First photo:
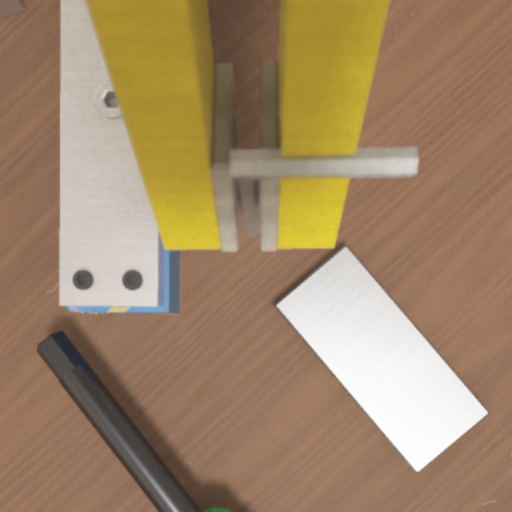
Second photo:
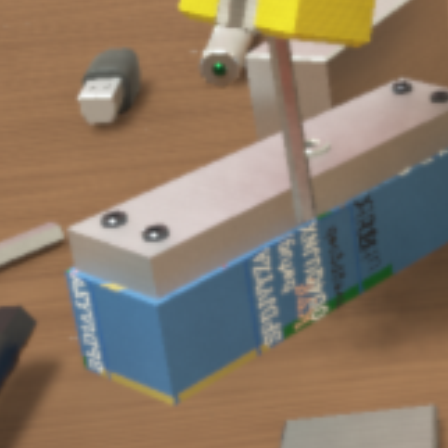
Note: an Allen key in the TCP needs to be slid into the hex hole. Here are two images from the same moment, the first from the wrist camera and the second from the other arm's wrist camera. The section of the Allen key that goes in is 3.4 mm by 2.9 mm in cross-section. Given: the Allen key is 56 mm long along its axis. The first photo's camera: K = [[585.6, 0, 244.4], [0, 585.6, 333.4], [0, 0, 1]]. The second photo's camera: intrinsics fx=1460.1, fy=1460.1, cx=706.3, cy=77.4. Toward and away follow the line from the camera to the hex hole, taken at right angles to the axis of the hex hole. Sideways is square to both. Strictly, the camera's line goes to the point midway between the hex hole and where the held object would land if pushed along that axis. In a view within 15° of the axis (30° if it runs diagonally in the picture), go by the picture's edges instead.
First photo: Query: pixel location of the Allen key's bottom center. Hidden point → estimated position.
[252, 230]
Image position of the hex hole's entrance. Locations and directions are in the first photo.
[111, 98]
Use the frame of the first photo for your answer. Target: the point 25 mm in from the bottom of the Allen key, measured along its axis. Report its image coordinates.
[250, 209]
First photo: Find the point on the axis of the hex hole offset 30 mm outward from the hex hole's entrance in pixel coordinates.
[63, 26]
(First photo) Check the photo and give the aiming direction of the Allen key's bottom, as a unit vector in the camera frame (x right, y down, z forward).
[0.03, -0.04, 1.00]
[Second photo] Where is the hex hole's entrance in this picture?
[308, 143]
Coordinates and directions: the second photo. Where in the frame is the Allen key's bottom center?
[306, 218]
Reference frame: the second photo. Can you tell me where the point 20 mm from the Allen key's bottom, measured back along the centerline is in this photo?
[288, 104]
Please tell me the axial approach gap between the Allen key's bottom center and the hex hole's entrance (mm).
4 mm
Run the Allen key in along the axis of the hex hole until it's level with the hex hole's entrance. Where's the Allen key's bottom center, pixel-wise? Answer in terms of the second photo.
[309, 240]
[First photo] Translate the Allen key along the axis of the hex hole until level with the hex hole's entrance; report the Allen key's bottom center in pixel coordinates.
[252, 233]
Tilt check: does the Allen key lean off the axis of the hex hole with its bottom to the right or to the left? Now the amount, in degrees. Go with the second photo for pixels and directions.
Right, 1°
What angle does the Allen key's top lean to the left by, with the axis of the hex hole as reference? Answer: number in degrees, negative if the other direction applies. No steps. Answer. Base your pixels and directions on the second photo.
+1
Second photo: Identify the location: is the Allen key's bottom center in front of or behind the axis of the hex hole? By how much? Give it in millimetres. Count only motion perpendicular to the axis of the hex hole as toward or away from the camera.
In front, 42 mm
